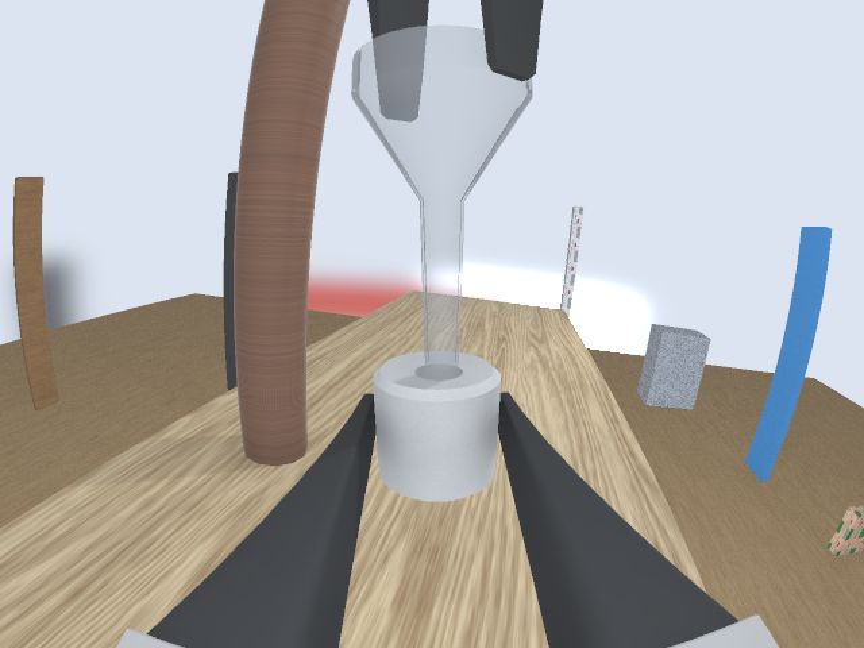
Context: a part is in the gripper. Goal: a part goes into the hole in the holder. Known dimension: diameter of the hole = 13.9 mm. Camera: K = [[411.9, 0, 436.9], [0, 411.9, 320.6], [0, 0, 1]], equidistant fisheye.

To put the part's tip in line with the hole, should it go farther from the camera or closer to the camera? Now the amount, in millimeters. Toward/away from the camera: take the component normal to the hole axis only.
farther, 1 mm
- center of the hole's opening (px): x=438, y=371
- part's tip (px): x=441, y=363
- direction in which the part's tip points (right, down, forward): [0.00, 0.97, 0.23]
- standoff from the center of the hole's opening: 3 mm
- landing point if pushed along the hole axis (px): x=441, y=373
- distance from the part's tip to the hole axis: 2 mm
